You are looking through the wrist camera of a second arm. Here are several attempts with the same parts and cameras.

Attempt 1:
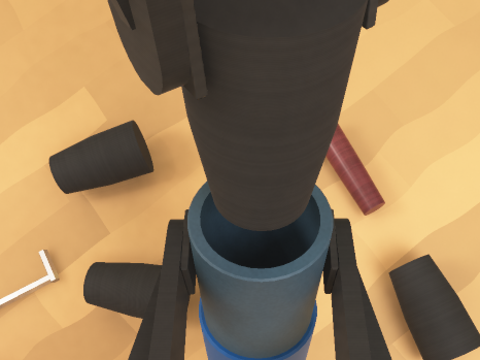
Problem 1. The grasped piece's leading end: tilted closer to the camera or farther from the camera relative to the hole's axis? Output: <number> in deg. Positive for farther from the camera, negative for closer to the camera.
0

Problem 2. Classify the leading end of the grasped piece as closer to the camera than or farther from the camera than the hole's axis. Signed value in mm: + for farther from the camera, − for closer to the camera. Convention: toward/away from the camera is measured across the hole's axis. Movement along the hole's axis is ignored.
0.0

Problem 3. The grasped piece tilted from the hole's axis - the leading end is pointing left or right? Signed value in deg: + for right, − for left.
0

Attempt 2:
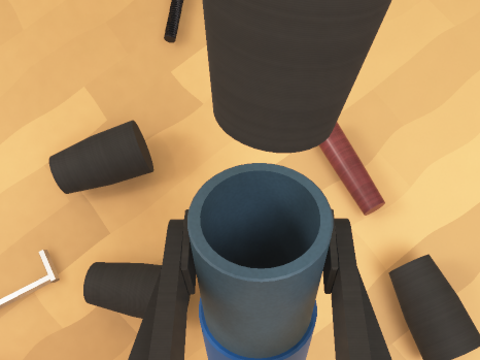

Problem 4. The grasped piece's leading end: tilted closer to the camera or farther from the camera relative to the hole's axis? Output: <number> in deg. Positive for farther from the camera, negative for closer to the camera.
-6

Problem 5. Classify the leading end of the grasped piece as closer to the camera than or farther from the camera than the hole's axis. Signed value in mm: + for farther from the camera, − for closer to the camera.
-2.0

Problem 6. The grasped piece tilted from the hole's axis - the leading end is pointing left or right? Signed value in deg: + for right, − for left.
-6

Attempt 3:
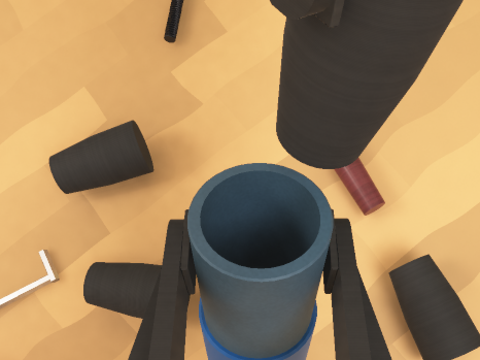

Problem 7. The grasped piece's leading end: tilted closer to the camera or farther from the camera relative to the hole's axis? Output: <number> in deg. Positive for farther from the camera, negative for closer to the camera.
+2

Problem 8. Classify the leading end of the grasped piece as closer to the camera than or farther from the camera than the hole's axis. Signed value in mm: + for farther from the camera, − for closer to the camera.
+15.1

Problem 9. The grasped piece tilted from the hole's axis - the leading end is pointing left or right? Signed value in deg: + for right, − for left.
-8

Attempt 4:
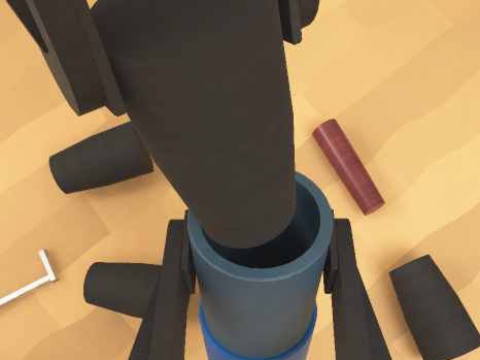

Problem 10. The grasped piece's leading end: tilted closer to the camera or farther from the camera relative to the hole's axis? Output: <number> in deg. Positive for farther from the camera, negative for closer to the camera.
-4

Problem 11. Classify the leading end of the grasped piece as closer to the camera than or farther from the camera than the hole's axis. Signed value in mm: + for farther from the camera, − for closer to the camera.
-2.3

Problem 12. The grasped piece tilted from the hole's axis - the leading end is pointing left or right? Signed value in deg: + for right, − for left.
+12

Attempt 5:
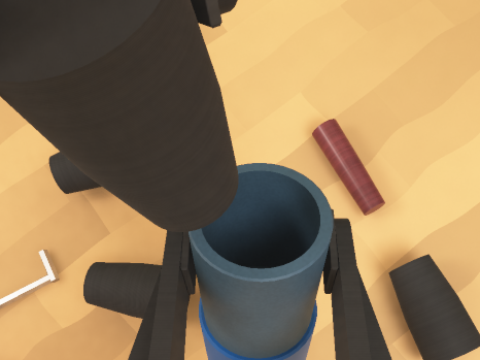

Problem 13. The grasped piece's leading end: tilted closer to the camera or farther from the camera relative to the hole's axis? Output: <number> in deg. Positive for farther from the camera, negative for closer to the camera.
+8

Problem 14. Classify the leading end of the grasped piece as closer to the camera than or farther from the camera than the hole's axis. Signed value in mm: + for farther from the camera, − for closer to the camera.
-1.2

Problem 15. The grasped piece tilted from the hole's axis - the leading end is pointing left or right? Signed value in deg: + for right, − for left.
+13
